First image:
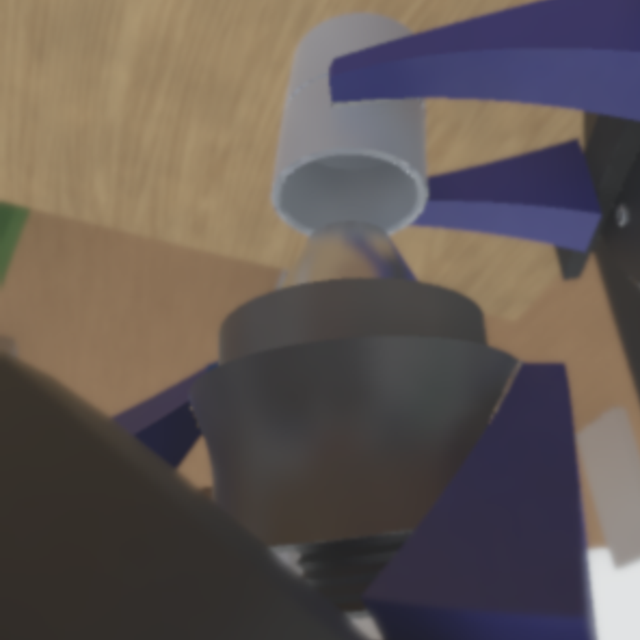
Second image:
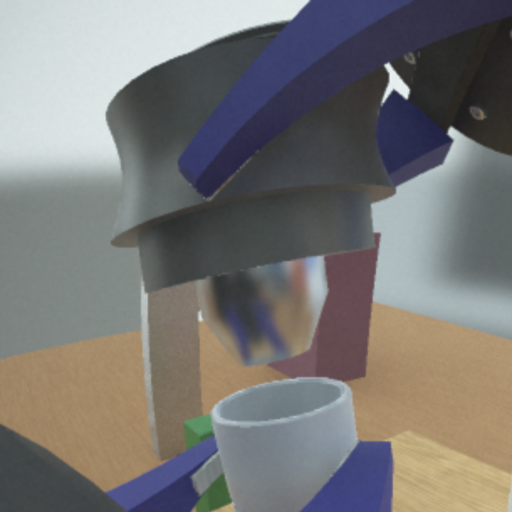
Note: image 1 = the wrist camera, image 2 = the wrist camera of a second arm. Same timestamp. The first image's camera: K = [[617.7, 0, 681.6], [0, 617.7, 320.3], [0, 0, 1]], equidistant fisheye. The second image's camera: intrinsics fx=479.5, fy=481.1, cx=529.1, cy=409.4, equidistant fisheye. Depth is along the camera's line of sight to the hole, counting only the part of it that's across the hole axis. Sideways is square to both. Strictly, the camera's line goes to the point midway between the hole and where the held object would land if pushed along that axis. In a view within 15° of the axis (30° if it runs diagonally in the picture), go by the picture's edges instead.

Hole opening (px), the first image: [349, 201]
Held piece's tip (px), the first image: [348, 242]
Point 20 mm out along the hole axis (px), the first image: [348, 296]
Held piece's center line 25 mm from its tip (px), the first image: [355, 375]
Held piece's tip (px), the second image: [273, 355]
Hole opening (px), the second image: [280, 397]
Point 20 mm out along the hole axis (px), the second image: [268, 301]
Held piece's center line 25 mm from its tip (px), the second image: [255, 232]
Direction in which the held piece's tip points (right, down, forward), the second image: [0.06, 0.93, 0.35]
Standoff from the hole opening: 9.1 mm
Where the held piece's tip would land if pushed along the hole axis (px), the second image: [279, 397]
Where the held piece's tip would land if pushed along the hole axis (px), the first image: [349, 201]
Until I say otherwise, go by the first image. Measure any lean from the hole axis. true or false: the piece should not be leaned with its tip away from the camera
false
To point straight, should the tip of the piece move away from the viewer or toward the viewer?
away
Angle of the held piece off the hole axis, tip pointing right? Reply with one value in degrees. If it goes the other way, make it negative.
-2
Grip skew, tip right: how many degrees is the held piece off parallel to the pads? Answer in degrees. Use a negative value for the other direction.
-13
